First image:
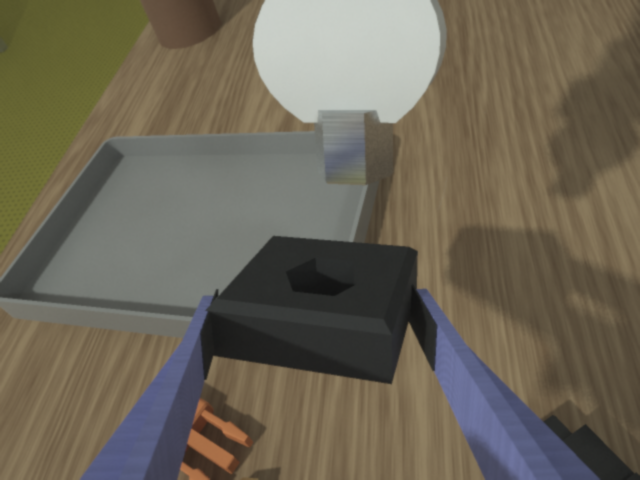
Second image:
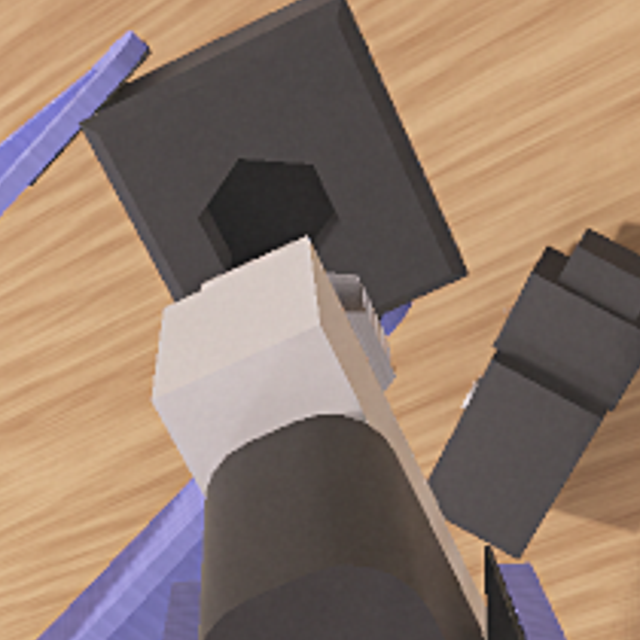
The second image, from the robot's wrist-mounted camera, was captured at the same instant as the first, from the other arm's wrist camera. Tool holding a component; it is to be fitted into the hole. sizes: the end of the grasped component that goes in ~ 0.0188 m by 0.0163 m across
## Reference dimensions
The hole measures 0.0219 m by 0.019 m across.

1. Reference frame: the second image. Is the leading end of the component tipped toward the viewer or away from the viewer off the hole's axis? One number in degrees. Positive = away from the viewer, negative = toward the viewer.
1

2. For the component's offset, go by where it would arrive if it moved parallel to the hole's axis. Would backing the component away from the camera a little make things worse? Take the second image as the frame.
Yes

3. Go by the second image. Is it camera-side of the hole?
No.

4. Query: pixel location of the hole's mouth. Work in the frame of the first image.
(324, 275)

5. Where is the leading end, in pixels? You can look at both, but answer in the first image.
(354, 174)

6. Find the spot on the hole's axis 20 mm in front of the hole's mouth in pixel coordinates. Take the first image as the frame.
(320, 204)

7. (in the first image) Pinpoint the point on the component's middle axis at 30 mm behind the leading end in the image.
(349, 42)

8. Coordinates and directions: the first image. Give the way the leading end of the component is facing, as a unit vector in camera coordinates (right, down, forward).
[0.06, 0.91, 0.40]

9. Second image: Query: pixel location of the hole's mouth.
(271, 223)

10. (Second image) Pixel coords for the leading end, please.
(316, 327)

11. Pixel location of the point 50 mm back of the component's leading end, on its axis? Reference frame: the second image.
(336, 486)

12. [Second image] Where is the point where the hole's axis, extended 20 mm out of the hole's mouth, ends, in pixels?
(272, 265)

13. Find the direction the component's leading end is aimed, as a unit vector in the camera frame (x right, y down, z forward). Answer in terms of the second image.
[-0.05, -0.39, 0.92]

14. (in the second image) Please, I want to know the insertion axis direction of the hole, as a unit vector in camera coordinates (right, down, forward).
[-0.04, -0.40, 0.91]

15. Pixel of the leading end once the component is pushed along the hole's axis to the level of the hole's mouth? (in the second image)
(310, 264)

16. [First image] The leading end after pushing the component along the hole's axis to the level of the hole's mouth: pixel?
(357, 274)
